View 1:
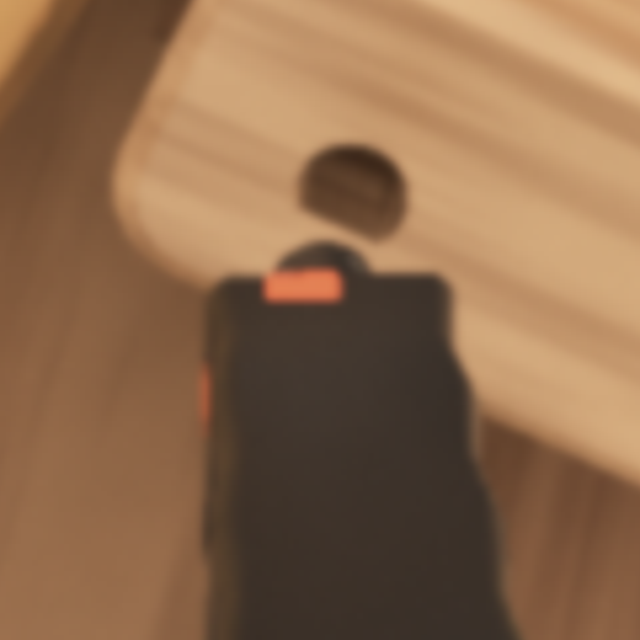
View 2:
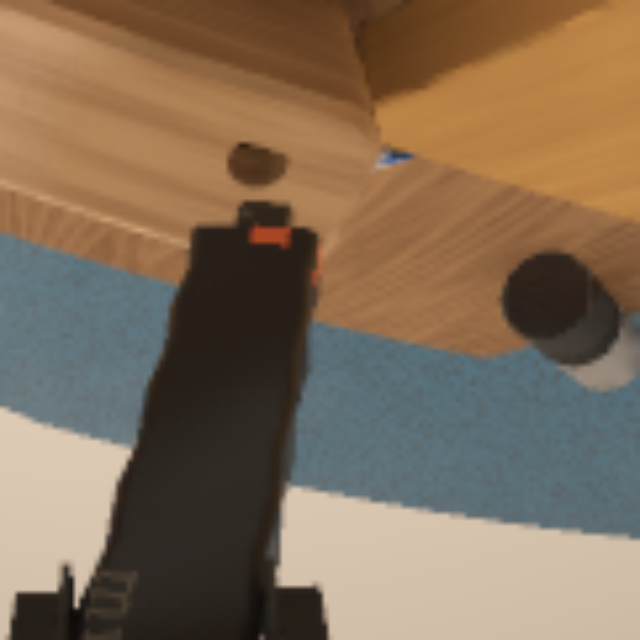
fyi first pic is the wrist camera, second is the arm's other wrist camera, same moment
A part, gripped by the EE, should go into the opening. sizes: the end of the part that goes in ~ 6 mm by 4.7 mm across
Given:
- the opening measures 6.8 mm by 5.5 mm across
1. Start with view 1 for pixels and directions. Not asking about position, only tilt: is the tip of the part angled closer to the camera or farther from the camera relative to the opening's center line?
Farther

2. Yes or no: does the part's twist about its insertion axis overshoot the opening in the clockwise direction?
No

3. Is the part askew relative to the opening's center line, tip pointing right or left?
Left

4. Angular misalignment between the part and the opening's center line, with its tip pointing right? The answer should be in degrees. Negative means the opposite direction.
-9

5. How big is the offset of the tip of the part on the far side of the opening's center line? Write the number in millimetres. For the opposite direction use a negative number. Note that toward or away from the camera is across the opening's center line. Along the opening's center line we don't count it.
0
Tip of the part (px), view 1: (321, 289)
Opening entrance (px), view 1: (351, 196)
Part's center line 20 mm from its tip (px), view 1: (339, 452)
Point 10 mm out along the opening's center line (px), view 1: (329, 268)
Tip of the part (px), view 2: (266, 214)
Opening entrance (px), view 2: (257, 163)
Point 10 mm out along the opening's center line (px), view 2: (263, 206)
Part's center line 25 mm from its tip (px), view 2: (236, 357)
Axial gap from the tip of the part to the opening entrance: 12 mm
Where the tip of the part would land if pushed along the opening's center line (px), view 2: (258, 160)
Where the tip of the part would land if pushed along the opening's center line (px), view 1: (348, 201)

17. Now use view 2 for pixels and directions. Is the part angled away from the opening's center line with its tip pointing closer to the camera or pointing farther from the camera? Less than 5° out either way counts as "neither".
neither

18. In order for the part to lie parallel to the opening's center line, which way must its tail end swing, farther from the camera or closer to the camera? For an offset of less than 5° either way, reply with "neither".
neither
